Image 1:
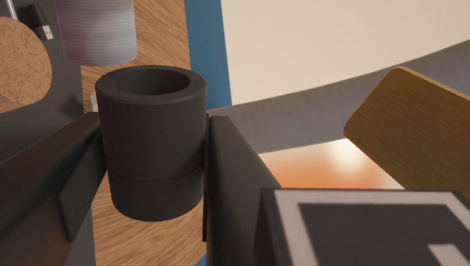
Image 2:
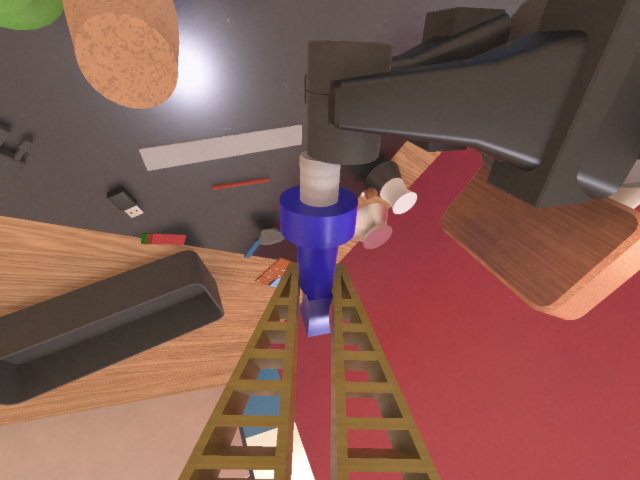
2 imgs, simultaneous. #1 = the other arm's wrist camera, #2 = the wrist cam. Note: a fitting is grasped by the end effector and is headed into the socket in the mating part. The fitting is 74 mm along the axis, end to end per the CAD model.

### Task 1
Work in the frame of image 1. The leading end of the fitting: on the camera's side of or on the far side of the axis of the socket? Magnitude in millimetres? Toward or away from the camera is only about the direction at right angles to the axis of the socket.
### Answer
far side, 6.0 mm
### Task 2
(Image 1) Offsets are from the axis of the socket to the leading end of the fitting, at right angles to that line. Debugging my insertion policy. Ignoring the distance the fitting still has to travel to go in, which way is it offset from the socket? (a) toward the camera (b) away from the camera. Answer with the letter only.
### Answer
b
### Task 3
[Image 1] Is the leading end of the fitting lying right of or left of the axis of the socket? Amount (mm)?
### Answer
left, 8.7 mm
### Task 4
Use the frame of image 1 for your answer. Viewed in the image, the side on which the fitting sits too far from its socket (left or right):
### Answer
Left
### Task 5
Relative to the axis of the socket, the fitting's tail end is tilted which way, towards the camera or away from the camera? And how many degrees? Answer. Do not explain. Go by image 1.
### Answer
0°
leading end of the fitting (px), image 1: (102, 56)
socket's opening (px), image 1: (152, 80)
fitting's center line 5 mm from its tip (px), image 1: (98, 29)
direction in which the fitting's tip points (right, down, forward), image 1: [-0.07, 0.88, 0.48]
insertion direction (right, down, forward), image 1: [-0.07, 0.87, 0.48]
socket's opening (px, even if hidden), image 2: (342, 153)
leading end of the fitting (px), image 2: (320, 154)
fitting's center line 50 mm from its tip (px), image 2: (316, 278)
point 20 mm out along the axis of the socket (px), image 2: (337, 216)
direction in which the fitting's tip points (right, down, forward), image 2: [0.03, -0.84, -0.54]
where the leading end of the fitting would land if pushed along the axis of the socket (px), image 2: (320, 145)
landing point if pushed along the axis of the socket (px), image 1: (104, 72)
